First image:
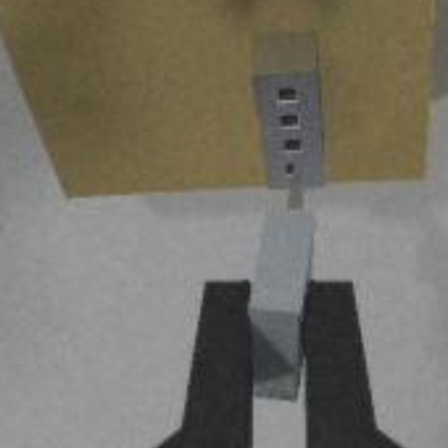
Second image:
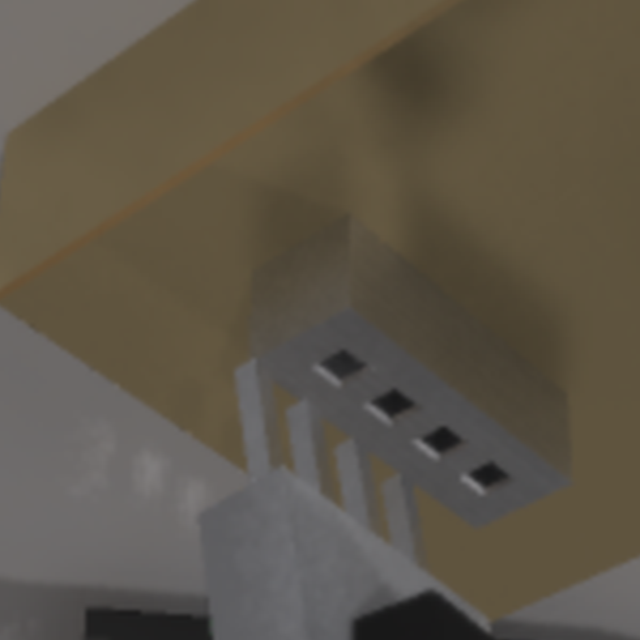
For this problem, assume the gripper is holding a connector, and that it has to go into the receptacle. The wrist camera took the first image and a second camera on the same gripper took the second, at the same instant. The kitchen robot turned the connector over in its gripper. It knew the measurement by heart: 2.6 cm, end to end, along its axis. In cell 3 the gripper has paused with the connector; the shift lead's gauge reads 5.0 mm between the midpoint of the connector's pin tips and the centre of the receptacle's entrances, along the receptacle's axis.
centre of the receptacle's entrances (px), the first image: (290, 134)
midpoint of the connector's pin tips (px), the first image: (299, 200)
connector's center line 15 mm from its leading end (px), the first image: (285, 286)
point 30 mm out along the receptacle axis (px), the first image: (292, 325)
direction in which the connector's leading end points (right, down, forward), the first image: [0.13, -0.82, 0.55]
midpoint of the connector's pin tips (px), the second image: (327, 429)
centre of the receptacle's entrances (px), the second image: (417, 425)
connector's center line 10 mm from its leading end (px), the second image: (348, 557)
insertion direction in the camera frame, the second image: [0.00, -0.86, 0.50]
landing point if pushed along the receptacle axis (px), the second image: (328, 367)
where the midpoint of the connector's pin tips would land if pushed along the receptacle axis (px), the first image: (298, 173)

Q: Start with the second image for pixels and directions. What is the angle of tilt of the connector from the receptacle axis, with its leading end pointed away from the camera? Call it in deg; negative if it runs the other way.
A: 2

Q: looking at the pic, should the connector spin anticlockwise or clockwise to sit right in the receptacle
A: anticlockwise

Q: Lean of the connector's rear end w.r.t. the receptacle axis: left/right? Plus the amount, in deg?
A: 8° right

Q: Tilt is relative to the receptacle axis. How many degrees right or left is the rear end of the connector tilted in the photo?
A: 8° right.

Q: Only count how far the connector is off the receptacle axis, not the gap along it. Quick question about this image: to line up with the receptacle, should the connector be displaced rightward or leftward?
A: It should be displaced rightward.

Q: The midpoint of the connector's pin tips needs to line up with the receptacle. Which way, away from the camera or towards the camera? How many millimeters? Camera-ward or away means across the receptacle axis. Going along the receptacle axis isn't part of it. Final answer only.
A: 6.0 mm away

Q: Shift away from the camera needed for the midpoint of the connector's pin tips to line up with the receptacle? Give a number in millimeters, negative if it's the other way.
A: 6.0

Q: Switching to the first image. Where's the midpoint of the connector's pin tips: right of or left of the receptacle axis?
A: right
